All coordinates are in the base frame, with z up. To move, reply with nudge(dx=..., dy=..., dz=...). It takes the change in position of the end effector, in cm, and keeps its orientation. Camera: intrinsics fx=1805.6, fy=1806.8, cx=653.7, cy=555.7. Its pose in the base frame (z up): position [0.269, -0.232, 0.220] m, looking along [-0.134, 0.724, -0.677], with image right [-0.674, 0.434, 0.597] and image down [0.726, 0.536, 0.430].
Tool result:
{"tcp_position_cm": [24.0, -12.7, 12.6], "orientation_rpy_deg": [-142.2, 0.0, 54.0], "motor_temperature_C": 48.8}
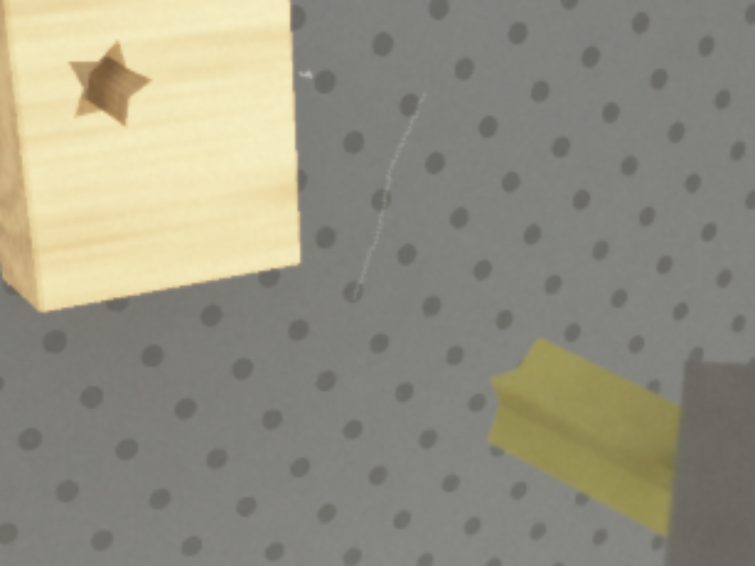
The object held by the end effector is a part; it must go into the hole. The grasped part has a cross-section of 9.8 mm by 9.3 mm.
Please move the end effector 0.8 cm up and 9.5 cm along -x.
nudge(dx=-9.5, dy=0.0, dz=0.8)

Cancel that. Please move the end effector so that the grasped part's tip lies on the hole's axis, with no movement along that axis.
nudge(dx=-0.2, dy=-0.2, dz=0.0)
